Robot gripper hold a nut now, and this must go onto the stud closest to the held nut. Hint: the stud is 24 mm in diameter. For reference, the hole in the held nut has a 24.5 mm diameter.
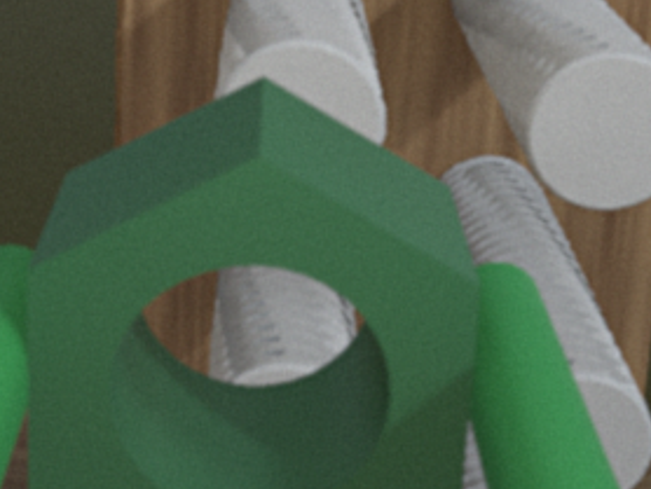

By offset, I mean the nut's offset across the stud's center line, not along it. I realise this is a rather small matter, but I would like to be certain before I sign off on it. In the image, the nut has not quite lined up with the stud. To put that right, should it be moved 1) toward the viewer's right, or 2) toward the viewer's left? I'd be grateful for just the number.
1
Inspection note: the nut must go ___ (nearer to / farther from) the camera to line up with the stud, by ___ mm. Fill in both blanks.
Nearer to, 1 mm
